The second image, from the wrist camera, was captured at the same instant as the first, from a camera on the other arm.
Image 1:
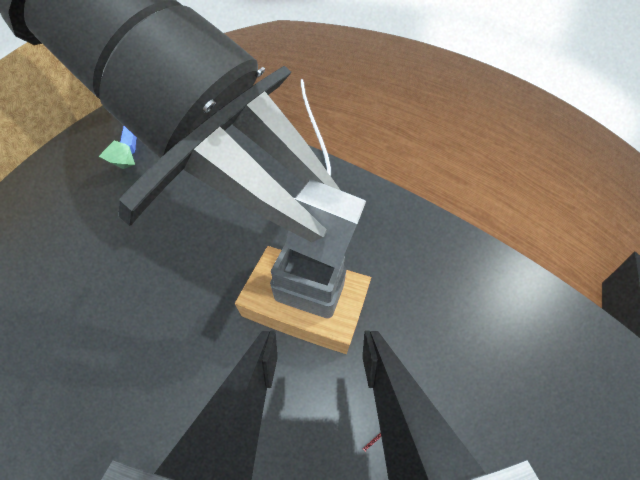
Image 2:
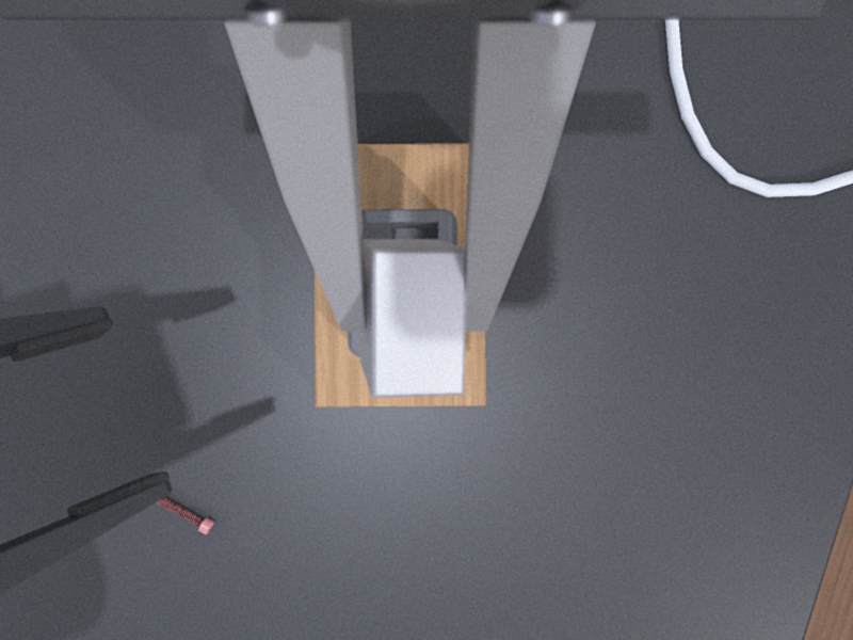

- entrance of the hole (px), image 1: [308, 263]
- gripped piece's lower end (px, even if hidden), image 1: [317, 247]
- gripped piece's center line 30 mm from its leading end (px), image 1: [331, 200]
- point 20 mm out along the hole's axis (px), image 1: [307, 240]
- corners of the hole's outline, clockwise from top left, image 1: [290, 243], [338, 257], [327, 285], [276, 269]
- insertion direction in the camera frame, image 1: [-0.01, 0.62, 0.78]
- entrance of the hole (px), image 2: [400, 280]
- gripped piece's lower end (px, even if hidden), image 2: [398, 300]
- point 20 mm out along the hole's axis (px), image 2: [397, 276]
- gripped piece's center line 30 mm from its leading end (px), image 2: [419, 323]
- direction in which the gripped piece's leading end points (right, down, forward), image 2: [-0.16, -0.16, 0.97]
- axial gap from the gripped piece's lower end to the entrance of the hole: 17.3 mm
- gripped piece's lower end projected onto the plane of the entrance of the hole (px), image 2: [401, 302]
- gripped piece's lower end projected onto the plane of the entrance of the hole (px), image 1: [317, 266]
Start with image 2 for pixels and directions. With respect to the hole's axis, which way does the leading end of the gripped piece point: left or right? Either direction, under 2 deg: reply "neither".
left
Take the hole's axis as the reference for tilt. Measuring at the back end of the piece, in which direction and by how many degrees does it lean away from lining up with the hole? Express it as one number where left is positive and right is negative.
-9°
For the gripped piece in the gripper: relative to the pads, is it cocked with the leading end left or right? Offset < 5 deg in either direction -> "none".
left
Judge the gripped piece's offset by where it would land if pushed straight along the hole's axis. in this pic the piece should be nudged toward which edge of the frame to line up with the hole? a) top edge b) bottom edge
a
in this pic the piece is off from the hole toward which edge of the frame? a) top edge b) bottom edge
b
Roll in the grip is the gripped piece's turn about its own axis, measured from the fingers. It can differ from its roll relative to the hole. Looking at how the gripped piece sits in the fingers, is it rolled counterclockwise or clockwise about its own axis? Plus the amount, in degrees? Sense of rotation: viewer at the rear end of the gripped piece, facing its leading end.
clockwise, 1 deg
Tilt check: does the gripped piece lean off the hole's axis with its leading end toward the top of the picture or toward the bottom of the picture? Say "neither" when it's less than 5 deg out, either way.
up
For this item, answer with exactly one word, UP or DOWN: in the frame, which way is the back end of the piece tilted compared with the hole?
DOWN
